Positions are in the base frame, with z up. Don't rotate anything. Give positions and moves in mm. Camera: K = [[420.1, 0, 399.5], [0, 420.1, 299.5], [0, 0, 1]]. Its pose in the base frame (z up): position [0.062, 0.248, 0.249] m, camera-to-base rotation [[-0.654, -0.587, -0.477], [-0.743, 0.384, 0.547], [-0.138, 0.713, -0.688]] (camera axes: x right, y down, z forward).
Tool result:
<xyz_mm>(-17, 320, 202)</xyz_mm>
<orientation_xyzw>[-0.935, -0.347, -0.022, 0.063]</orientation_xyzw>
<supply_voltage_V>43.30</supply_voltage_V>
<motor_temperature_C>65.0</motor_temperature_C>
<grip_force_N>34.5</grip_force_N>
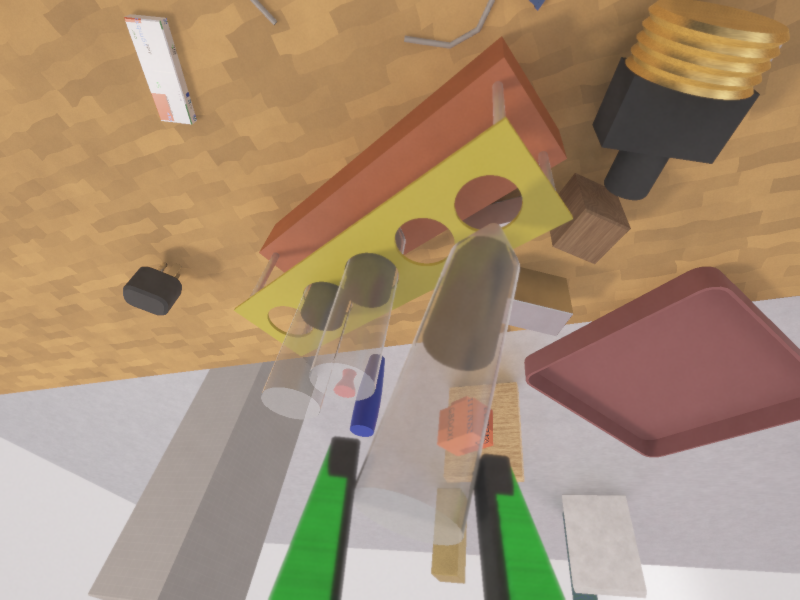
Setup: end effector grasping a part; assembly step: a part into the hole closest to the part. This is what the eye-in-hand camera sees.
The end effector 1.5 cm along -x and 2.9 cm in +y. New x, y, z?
(-32, 349, 202)
